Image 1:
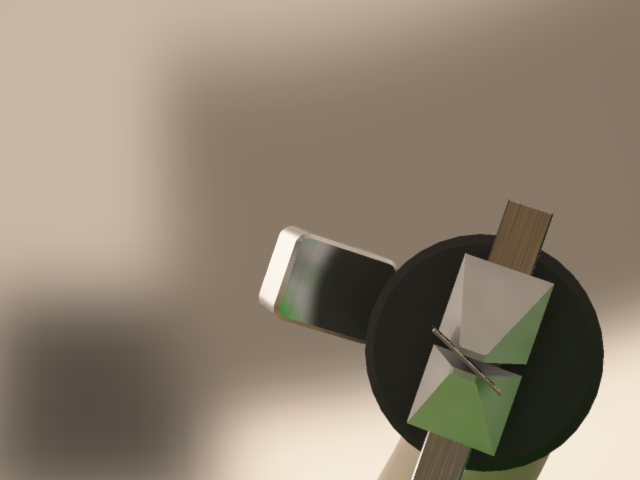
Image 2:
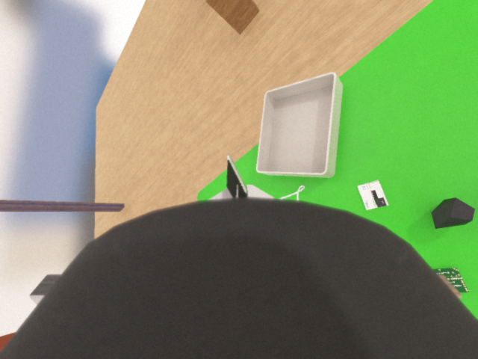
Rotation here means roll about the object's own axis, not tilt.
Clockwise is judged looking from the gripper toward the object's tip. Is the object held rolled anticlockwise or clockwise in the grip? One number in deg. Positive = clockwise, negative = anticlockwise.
-25
